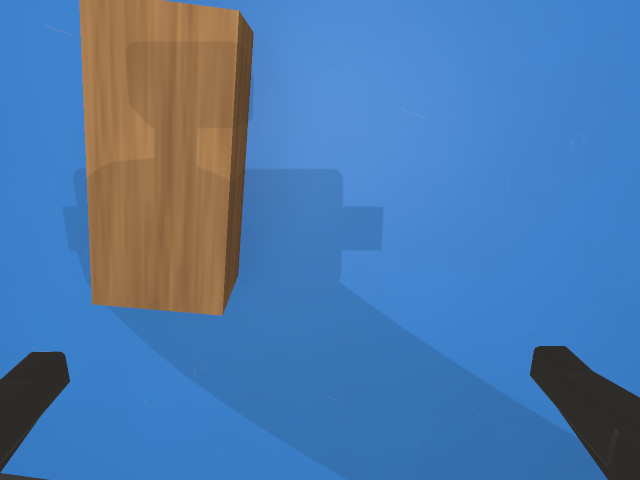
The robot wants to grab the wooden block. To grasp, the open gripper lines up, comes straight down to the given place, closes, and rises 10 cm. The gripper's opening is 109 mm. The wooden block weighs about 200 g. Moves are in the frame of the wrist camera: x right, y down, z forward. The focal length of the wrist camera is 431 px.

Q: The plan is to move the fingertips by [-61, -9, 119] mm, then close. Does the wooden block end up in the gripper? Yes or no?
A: Yes

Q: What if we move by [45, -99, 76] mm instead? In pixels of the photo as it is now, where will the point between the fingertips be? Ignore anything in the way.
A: [420, 69]

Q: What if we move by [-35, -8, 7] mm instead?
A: [168, 324]

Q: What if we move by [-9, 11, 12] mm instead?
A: [273, 393]
